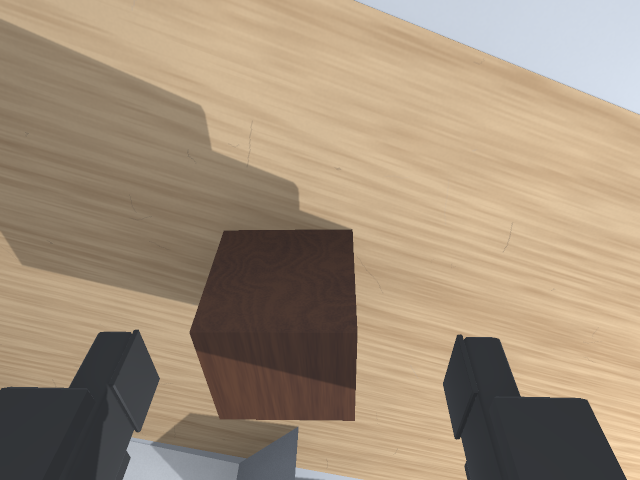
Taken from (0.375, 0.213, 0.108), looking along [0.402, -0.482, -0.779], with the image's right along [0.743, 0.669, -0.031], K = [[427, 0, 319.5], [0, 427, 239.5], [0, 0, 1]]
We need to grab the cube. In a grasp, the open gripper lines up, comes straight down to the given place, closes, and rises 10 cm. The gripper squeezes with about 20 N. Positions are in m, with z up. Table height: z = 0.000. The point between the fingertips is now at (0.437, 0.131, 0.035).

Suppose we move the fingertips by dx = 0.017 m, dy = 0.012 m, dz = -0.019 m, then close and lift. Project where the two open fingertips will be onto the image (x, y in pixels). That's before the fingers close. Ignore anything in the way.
(234, 312) and (501, 316)

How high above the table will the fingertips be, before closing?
0.016 m

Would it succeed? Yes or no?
No

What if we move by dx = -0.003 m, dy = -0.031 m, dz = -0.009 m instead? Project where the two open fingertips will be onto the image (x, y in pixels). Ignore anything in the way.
(108, 369) and (361, 374)

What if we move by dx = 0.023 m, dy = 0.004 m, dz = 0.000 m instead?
(226, 381) and (510, 386)

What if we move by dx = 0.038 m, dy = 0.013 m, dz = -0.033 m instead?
(290, 307) and (525, 310)

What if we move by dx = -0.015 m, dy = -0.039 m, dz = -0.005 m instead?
(57, 376) and (317, 381)

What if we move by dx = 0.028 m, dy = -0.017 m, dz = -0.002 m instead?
(204, 407) and (459, 412)

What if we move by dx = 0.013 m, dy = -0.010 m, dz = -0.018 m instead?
(189, 339) and (439, 343)
